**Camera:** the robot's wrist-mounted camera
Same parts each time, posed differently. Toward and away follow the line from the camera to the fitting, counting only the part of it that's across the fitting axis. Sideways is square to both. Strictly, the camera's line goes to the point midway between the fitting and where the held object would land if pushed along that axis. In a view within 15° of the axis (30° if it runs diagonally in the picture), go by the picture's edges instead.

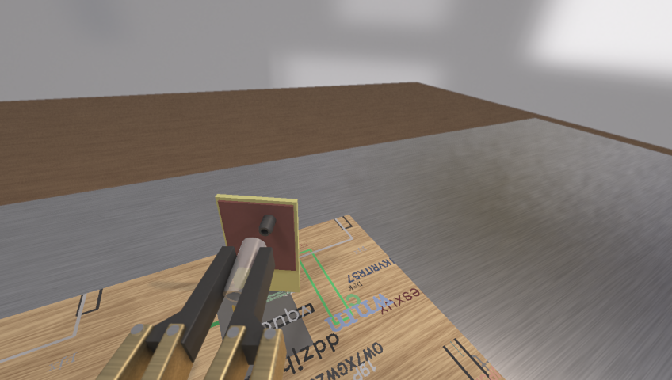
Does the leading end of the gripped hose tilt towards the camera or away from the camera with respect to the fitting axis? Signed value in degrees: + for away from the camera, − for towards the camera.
-12
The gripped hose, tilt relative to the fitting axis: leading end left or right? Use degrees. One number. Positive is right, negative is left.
-4
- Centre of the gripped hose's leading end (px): (254, 244)
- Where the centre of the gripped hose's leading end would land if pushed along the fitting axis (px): (265, 218)

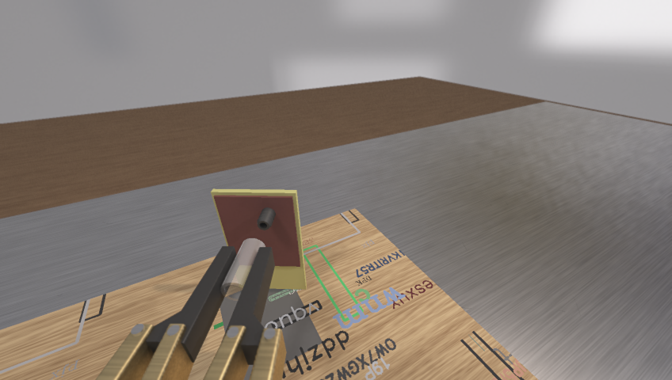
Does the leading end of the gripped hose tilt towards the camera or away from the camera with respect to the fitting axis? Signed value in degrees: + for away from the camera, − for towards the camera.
0
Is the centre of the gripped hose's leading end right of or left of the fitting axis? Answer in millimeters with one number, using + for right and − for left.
0.0
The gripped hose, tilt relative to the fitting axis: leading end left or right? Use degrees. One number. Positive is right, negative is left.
0
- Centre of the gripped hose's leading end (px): (254, 246)
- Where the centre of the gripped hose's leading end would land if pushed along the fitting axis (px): (263, 225)

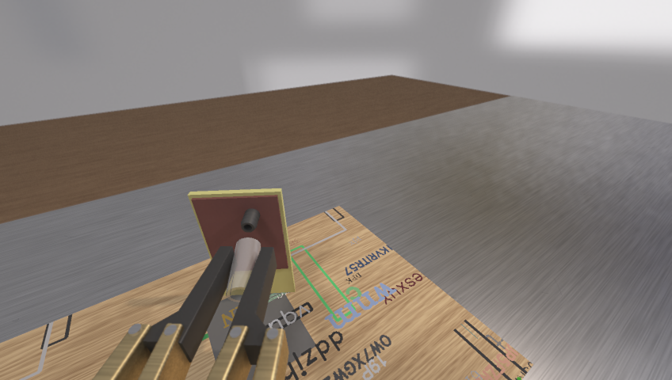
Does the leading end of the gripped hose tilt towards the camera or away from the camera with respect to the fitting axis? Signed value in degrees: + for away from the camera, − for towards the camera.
-5
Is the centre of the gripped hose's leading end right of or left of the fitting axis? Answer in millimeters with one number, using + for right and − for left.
4.0
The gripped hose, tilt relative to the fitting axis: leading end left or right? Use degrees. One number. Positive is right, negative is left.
-7
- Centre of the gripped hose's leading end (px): (248, 245)
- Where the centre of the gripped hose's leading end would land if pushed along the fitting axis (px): (252, 232)

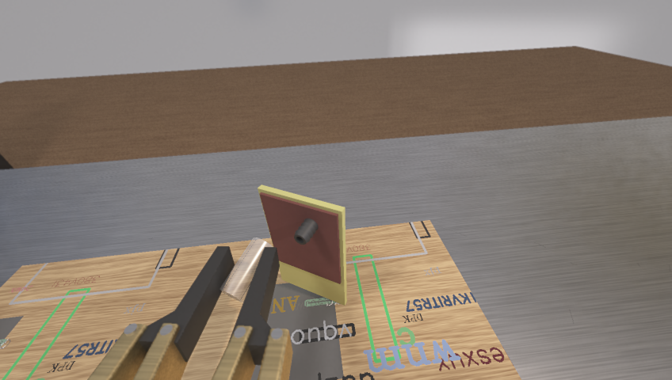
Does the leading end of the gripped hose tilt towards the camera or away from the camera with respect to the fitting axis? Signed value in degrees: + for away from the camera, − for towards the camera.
-12
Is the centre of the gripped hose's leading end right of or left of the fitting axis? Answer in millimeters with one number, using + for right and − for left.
-15.7
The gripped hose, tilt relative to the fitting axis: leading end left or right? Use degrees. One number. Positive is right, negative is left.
-8
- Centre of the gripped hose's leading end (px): (263, 243)
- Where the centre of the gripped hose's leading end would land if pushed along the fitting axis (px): (272, 233)

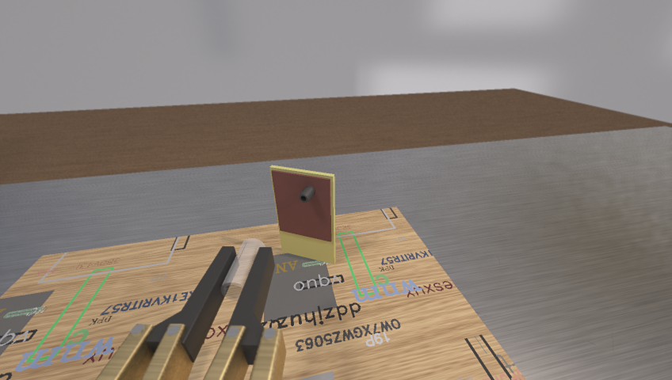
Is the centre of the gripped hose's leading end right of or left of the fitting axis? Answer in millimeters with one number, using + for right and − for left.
-4.5
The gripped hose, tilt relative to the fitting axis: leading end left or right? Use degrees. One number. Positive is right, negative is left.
-14
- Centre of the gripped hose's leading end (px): (254, 246)
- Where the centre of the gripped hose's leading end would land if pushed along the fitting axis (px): (302, 191)

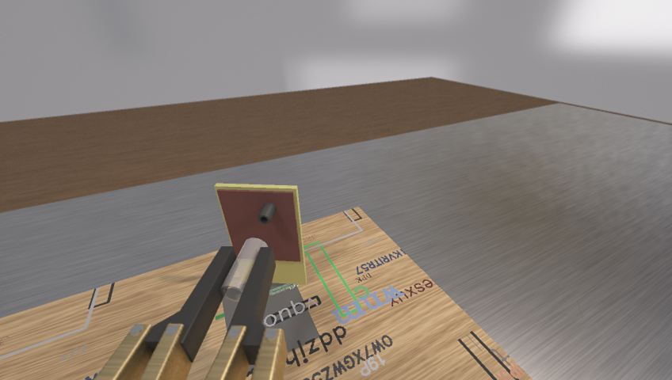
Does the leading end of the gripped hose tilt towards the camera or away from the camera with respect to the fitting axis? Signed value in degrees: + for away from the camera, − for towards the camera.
-6
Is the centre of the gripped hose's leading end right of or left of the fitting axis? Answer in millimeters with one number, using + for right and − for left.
3.3
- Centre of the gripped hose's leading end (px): (256, 245)
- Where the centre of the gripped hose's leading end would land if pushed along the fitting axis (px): (269, 219)

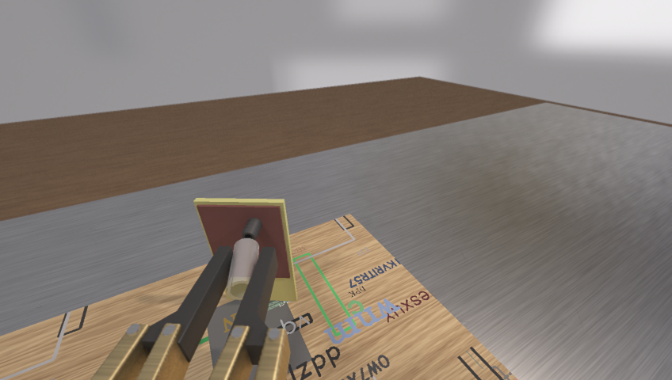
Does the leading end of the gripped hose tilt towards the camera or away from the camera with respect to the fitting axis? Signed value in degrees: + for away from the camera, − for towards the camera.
7
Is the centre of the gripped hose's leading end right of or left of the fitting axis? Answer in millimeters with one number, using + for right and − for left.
1.6
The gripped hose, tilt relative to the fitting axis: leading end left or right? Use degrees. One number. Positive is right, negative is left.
-12
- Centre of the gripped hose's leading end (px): (246, 247)
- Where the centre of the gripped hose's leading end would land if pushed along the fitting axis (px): (251, 237)
